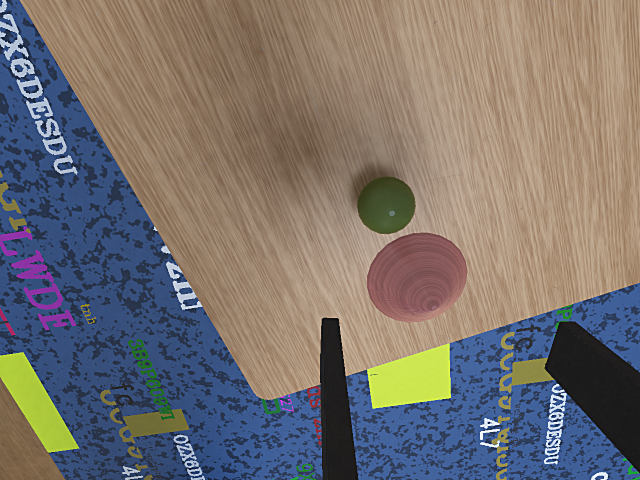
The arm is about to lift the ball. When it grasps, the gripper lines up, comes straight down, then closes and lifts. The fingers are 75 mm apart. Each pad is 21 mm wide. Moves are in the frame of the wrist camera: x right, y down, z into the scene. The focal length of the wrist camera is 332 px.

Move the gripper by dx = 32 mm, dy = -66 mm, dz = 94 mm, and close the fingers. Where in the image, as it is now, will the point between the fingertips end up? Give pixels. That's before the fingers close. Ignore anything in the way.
(439, 192)

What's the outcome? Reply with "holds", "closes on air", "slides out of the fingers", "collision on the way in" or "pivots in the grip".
collision on the way in
